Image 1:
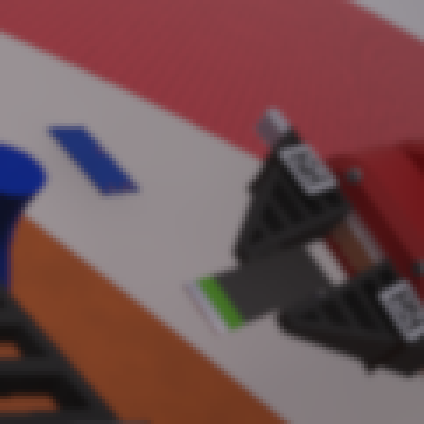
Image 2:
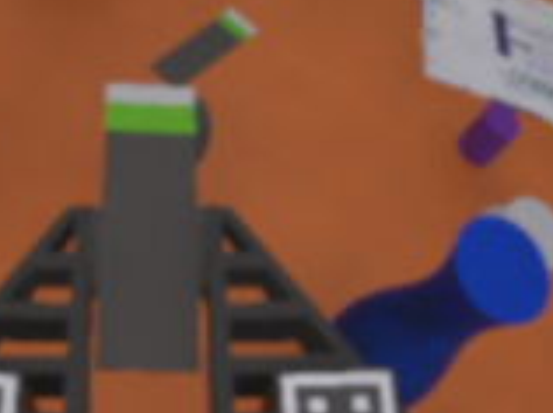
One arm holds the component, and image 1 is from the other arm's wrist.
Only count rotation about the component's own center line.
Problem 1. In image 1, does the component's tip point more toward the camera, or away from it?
toward
